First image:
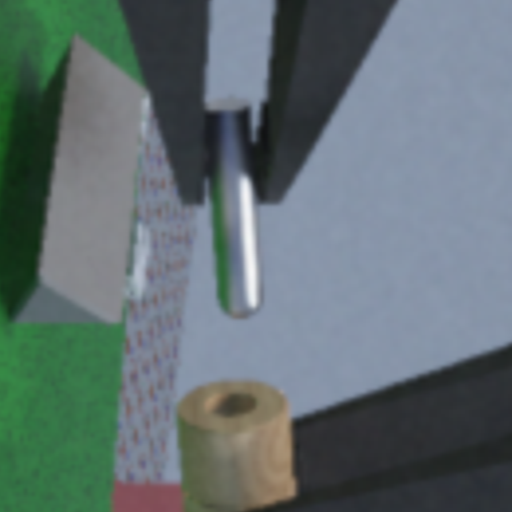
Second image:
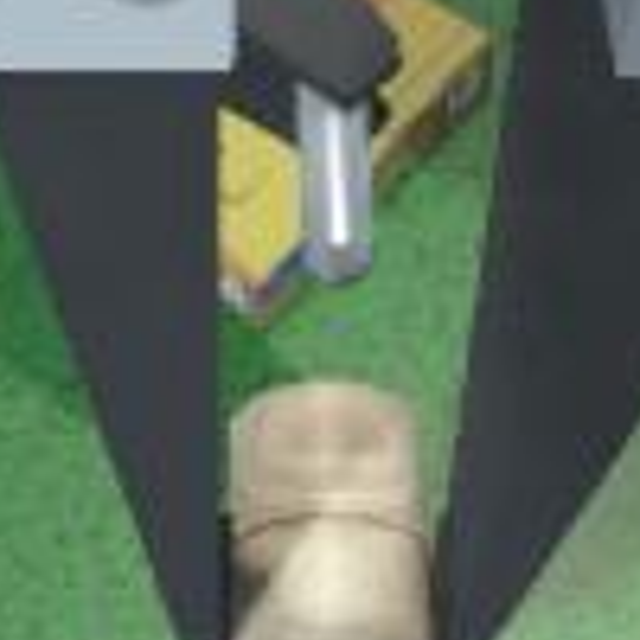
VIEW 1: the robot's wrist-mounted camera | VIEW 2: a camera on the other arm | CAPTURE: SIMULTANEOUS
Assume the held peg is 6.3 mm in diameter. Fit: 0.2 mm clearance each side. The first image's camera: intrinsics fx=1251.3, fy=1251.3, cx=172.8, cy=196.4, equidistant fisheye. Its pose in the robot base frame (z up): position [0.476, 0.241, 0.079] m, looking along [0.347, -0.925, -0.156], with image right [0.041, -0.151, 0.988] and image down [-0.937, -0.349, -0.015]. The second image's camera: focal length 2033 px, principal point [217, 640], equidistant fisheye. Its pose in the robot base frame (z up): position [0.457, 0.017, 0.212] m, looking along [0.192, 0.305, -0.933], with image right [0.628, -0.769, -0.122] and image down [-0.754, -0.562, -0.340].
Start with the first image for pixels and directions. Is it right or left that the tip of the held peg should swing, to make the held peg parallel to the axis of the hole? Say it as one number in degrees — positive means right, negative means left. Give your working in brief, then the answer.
Tip at [241, 317]
20 mm back along its center line: [232, 177]
If it were straight, that would be at [232, 176]
The difference has a component of 0.5 px left
At about 7.7 px/mm, that's 0.5 / 7.7 = 0.1 mm
Its back end leans asin(0.1 / 20) = 0° that way
Answer: 0
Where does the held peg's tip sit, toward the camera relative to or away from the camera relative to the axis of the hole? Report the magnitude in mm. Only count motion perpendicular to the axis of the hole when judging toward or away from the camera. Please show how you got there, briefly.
The first image: tip at [241, 317], hole at [231, 404]
The second image: tip at [341, 281], hole at [326, 423]
Let g be the gap along the axis, d the offset away from the first image's camera, and s the offset to the right in the first image
s ≈ 2.2 mm
In the first image it looks 11.7 mm out along the axis: 0.88 g + 0.47 d = 11.7
In the second image it looks 1.6 mm across the axis (right is positive): 1.0 d + 0.06 s = 1.6
Solving: g = 12.5 mm, d = 1.5 mm
Answer: Away, 1.5 mm
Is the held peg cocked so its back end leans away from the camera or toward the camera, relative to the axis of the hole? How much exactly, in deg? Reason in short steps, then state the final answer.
If it were straight, the held peg would be seen about 66° from end-on
It's seen about 65° from end-on
Its back end leans 66 - 65 = 1° toward the camera, so its tip points away from the camera
Answer: Toward, 1 degree
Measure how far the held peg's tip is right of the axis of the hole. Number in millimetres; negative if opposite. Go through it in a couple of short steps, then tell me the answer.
Tip at [241, 317], hole at [231, 404]
Gap along the axis ≈ 12.4 mm
Pushed straight in, it lands at [247, 398]
Its miss has a component of 15.9 px right
Scale that way ≈ 7.2 px/mm
Offset = 15.9 / 7.2 = 2.2 mm
Answer: +2.2
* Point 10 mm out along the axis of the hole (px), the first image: [227, 339]
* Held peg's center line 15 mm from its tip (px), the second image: [333, 138]
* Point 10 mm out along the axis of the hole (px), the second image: [323, 319]
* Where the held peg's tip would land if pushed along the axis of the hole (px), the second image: [345, 411]
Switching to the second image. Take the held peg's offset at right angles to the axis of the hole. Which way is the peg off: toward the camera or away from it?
Toward the camera, 2.1 mm.
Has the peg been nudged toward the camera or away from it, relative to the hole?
Toward it
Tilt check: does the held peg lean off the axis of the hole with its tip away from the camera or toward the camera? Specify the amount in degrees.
0 degrees
